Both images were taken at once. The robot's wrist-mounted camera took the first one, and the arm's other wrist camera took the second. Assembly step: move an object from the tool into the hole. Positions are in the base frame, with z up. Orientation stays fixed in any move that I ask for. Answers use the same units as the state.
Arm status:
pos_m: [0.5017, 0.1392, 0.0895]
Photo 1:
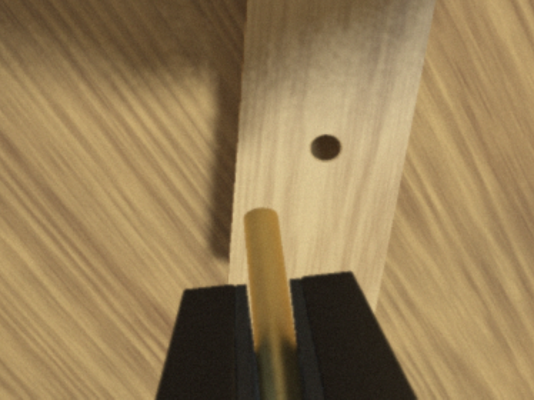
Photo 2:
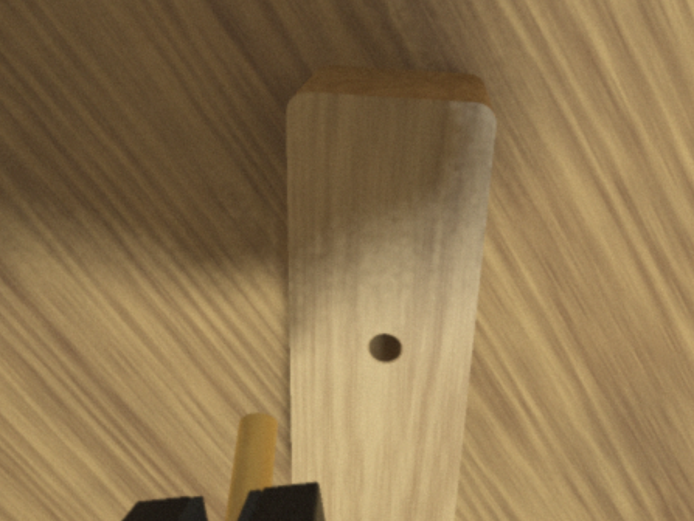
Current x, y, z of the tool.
[0.5017, 0.1392, 0.0895]
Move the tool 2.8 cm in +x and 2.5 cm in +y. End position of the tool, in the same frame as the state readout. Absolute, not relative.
[0.5297, 0.1642, 0.0895]
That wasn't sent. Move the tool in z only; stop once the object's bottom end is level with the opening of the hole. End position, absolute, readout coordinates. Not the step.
[0.5017, 0.1392, 0.0477]
